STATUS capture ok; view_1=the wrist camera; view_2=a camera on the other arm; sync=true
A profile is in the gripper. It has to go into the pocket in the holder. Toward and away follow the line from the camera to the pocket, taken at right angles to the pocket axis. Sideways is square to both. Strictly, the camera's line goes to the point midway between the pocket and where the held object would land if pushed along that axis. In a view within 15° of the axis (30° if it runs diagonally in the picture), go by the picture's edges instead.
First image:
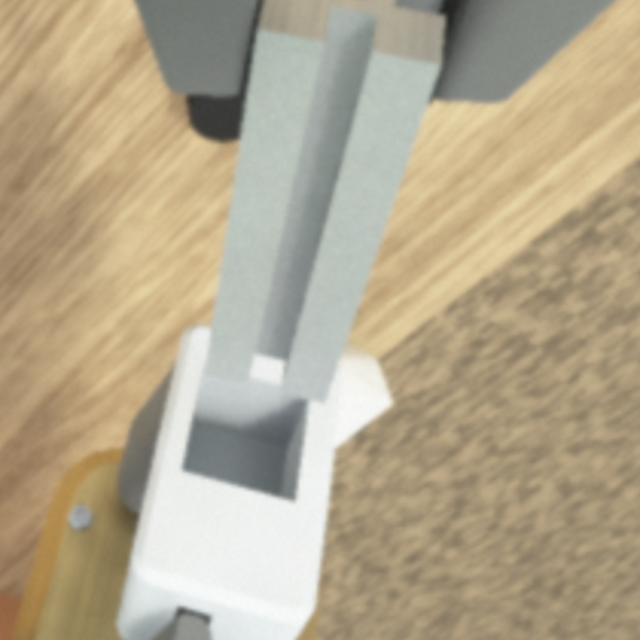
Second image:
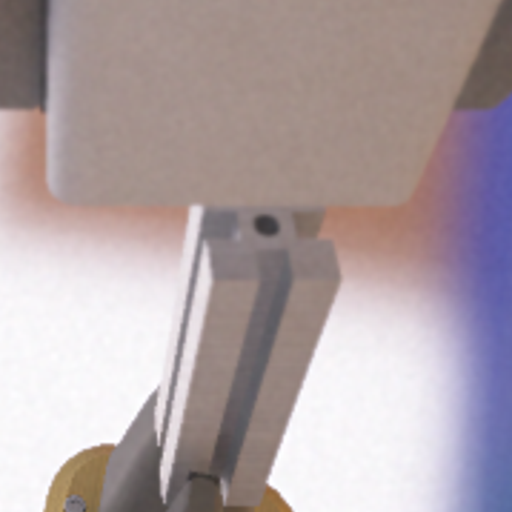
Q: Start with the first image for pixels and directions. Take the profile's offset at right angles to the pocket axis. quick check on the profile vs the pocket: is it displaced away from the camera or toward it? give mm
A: away from the camera, 4.4 mm

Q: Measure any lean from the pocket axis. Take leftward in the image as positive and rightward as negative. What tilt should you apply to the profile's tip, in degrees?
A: 3°

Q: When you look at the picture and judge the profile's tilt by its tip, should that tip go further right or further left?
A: The tip should go further left.

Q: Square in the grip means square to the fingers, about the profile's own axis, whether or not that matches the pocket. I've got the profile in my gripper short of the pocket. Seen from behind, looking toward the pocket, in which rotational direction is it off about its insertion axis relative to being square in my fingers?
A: Clockwise

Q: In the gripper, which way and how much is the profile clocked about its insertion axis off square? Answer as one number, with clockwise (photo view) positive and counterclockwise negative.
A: 13°

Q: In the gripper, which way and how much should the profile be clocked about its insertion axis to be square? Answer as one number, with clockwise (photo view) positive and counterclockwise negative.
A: -13°
